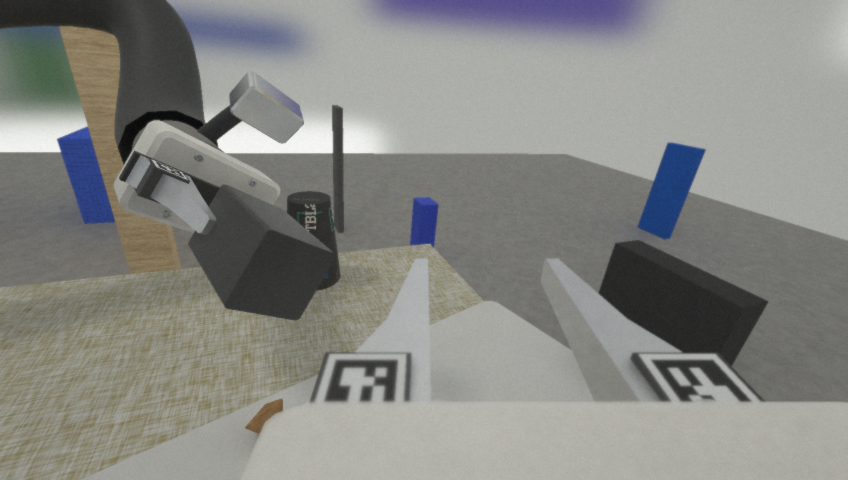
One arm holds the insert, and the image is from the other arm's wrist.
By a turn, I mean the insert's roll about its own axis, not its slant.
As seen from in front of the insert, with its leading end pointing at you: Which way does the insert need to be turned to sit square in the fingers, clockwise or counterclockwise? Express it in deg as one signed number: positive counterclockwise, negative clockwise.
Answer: 0
